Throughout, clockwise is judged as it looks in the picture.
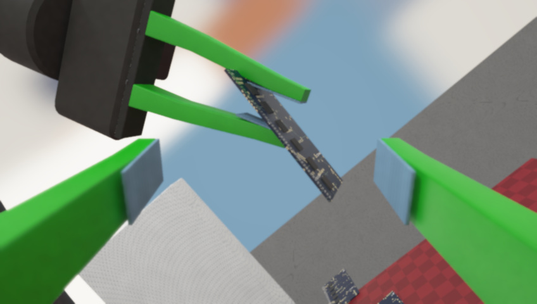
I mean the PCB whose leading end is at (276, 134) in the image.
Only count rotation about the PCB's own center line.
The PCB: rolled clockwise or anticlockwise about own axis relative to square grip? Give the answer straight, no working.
clockwise
